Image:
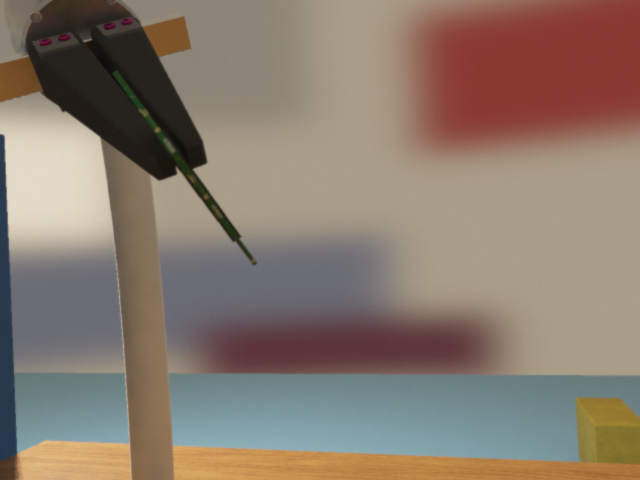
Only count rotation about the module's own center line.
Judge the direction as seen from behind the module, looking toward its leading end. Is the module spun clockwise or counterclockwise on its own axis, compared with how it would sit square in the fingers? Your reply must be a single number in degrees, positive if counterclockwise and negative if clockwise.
-19
